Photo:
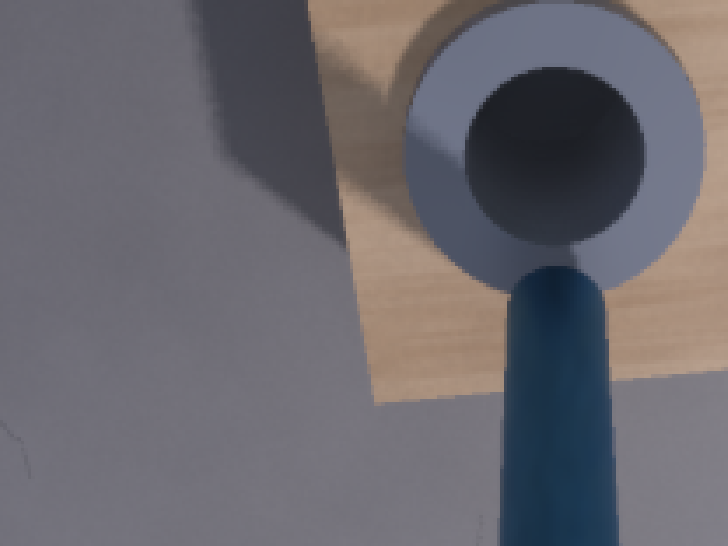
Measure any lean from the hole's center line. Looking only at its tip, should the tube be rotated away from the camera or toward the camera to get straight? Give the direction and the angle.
Away from the camera, 2°

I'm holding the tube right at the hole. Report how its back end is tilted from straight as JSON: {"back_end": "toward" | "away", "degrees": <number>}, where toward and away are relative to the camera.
{"back_end": "away", "degrees": 2}

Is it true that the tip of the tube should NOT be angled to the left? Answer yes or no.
no

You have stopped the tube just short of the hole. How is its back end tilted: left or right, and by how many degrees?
Left, 2°

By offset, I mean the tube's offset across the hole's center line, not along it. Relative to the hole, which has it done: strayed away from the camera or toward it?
away

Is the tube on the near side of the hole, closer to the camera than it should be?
No

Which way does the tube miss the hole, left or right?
left
